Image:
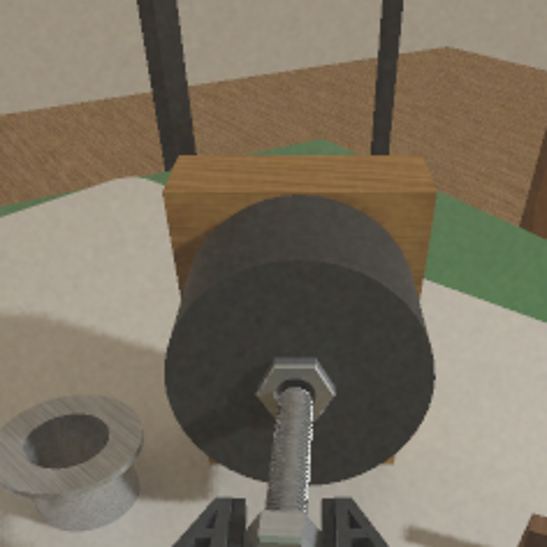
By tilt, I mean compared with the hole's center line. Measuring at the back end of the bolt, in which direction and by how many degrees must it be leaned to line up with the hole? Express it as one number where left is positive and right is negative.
-3°
